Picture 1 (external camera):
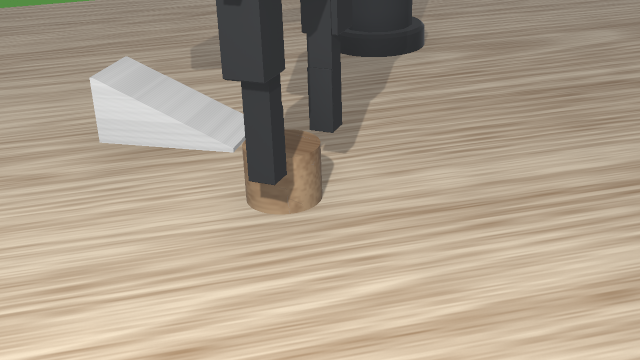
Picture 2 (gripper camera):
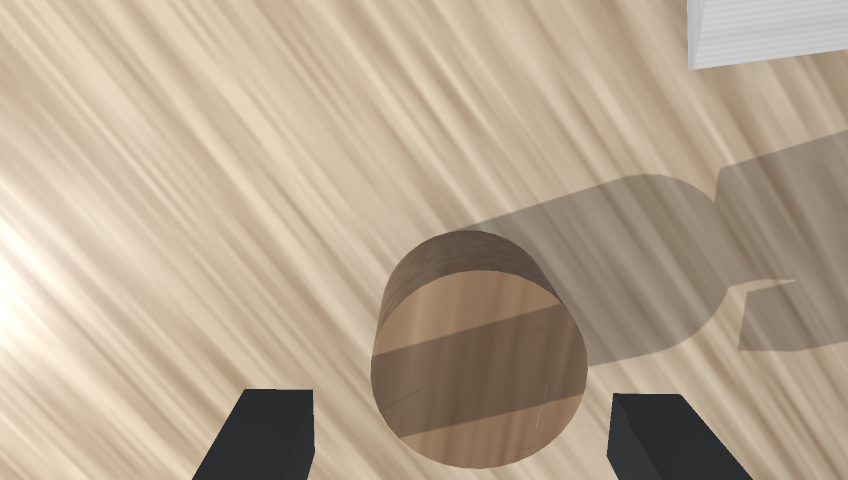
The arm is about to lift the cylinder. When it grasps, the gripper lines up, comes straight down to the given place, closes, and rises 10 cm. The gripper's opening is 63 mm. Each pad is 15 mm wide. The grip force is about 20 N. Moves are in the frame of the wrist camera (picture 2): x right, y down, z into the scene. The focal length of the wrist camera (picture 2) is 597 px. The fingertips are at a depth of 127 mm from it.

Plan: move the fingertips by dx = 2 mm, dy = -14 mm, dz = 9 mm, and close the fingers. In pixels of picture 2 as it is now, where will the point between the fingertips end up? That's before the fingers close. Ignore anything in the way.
(469, 349)

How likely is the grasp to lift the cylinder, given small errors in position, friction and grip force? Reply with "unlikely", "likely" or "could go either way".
likely

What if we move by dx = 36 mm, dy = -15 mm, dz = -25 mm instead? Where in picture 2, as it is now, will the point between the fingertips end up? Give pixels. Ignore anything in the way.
(684, 382)

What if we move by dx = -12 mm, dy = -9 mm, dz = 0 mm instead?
(406, 382)

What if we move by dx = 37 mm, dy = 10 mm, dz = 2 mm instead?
(634, 468)

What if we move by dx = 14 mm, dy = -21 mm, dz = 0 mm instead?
(526, 323)

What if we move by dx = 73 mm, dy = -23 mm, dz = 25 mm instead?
(743, 304)
